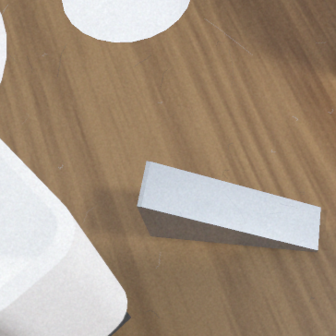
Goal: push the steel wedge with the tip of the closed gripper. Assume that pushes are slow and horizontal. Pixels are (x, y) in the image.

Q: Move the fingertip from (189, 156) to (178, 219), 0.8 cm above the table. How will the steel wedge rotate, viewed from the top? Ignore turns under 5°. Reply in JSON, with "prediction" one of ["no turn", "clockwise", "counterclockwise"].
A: {"prediction": "counterclockwise"}

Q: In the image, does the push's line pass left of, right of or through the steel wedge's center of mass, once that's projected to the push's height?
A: Left of it

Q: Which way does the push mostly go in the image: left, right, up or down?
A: down
